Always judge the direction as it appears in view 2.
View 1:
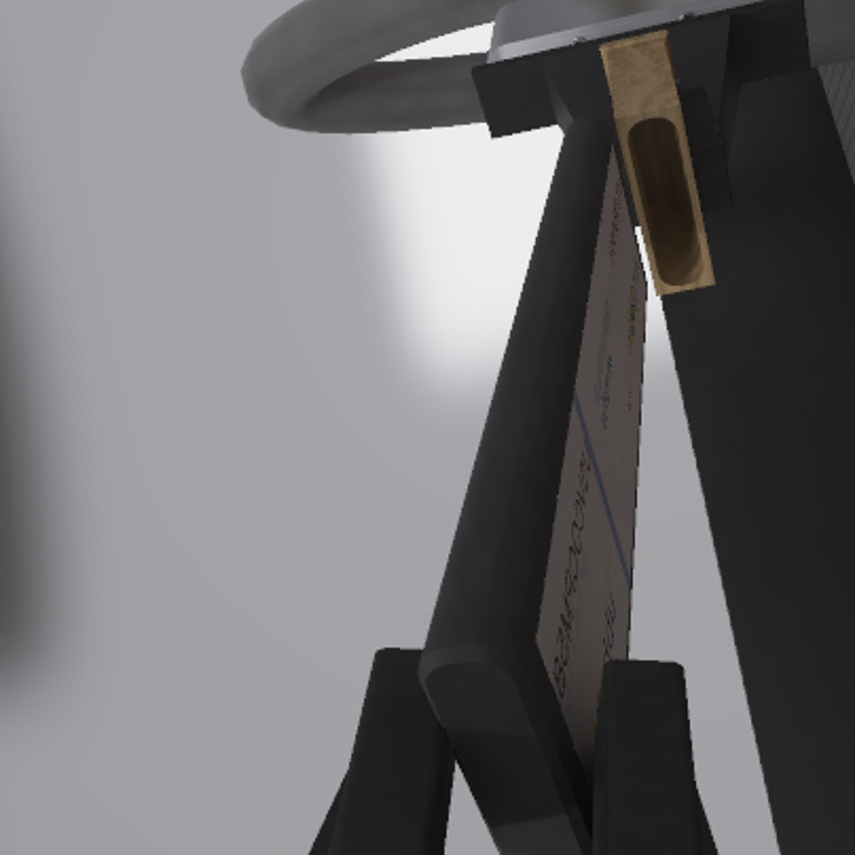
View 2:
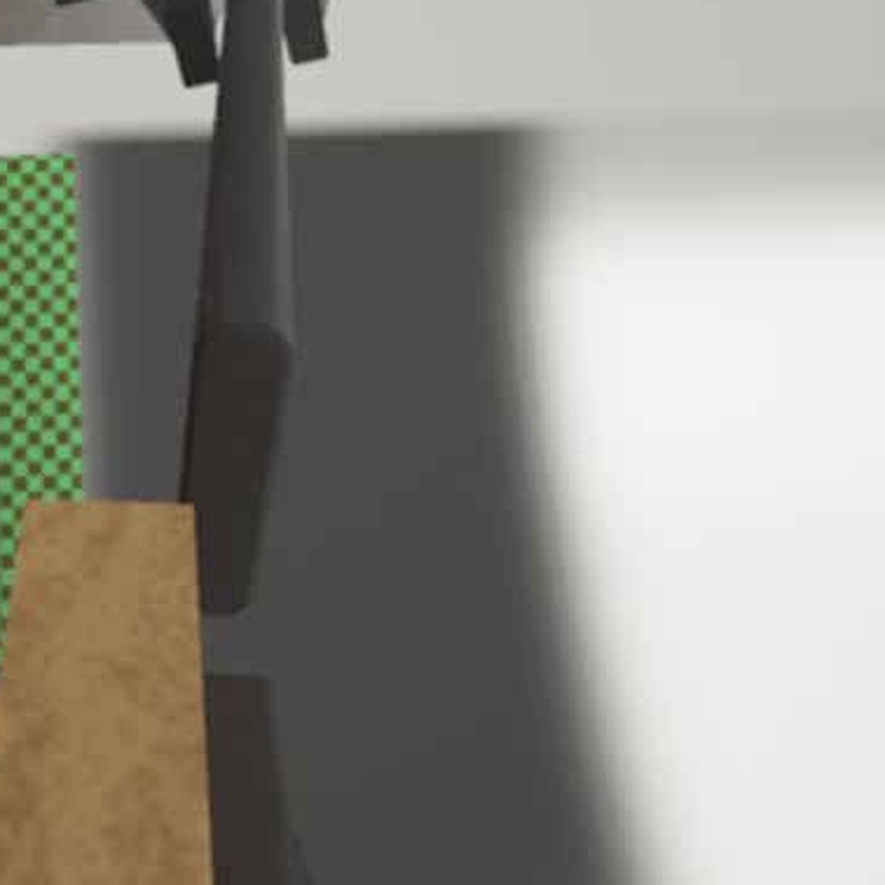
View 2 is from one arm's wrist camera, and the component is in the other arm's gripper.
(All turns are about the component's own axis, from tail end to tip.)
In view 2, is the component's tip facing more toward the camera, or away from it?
toward
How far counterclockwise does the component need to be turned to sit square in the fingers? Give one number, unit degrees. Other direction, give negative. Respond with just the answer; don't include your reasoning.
17
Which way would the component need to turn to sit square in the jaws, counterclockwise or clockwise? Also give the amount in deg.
17° counterclockwise
